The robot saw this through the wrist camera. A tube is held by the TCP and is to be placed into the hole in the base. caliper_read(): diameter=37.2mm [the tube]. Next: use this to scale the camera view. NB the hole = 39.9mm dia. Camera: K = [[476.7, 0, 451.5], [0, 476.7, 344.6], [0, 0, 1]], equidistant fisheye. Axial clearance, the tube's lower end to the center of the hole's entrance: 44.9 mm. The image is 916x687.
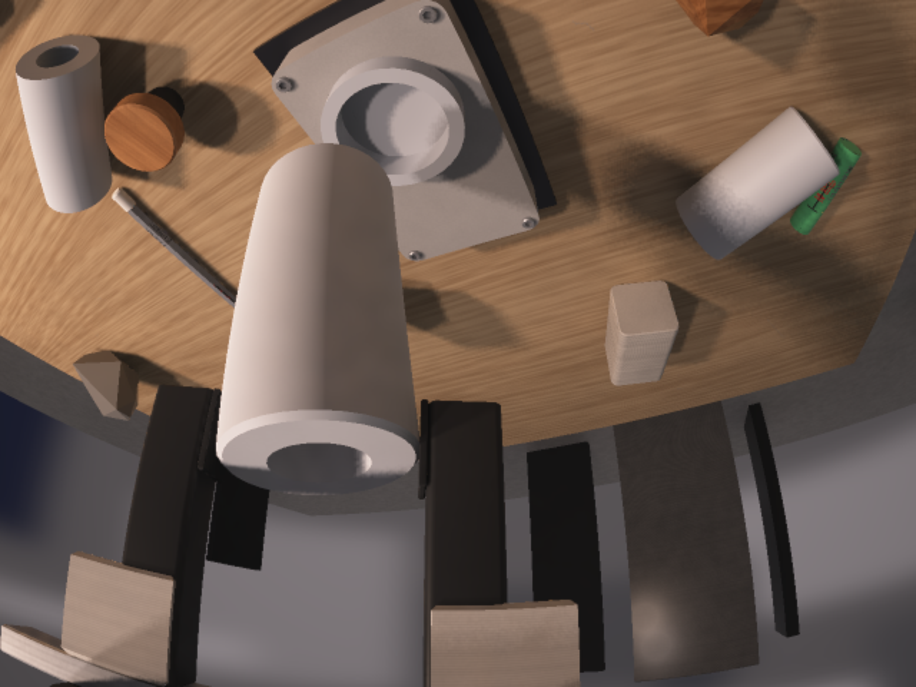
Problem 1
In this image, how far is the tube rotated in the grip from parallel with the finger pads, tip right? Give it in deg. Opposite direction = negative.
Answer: -8
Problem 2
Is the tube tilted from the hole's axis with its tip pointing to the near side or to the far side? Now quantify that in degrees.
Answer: Far side, 7°
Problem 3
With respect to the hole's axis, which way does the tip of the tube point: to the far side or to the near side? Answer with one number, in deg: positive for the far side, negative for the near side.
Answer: 7
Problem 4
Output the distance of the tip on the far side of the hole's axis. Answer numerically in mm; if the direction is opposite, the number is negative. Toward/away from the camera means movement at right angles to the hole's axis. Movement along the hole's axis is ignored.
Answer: -3
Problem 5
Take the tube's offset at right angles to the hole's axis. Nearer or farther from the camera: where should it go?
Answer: farther
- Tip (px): (326, 201)
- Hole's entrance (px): (391, 131)
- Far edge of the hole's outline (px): (380, 173)
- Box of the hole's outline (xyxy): [335, 82, 449, 174]
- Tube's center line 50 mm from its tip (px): (318, 348)
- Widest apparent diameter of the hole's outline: 113 px
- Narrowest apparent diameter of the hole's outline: 91 px
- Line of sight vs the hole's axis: 34°
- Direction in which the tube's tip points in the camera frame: [-0.14, -0.81, 0.57]
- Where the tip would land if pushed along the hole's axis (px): (350, 115)
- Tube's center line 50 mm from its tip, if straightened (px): (290, 360)
